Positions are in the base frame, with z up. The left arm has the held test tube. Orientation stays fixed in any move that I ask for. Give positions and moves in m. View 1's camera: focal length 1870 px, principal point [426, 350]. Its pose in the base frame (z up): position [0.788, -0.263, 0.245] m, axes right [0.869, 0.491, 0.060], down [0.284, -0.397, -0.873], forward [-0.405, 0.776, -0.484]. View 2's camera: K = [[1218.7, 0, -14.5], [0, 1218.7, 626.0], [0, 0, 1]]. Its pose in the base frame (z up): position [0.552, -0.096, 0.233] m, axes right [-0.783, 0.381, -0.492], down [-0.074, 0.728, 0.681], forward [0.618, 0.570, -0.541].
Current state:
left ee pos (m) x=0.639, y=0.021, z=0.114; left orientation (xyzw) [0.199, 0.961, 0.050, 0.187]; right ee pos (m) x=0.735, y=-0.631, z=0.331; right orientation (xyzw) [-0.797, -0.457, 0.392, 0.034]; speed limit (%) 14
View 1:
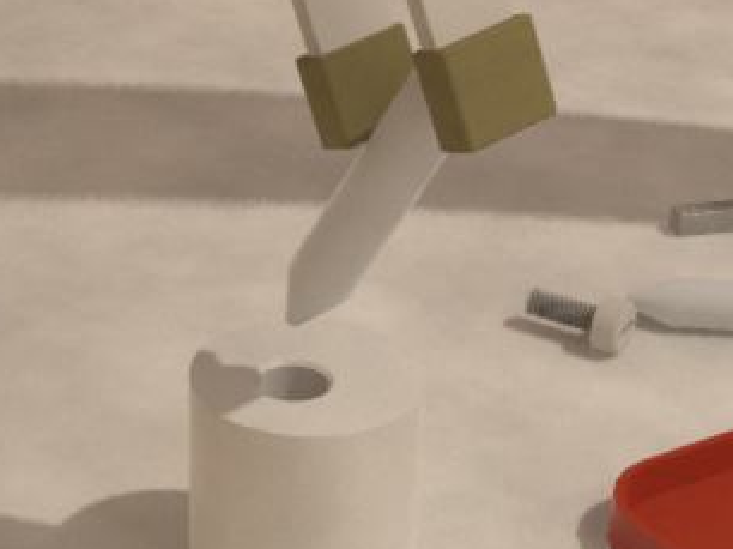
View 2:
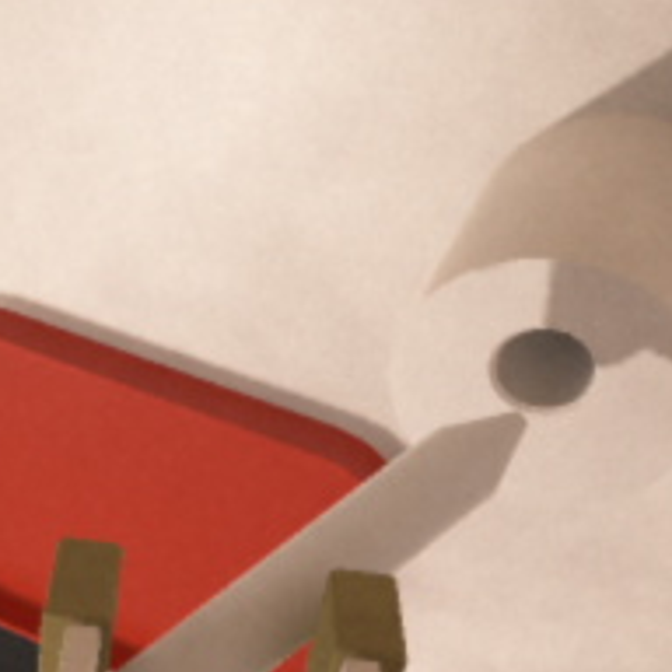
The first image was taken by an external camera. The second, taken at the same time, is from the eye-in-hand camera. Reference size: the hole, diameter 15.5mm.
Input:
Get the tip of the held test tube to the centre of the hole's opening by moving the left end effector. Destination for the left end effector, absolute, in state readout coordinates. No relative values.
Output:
x=0.639, y=0.022, z=0.099

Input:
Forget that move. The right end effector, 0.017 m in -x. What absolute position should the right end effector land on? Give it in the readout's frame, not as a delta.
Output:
x=0.718, y=-0.631, z=0.331
